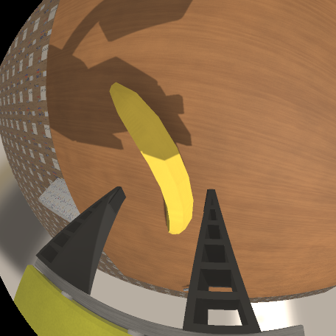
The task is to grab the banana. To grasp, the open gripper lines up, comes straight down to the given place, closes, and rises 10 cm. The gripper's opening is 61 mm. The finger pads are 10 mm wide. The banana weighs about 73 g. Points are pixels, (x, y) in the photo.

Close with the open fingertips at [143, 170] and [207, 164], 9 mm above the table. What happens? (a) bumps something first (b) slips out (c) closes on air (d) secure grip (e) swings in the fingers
d
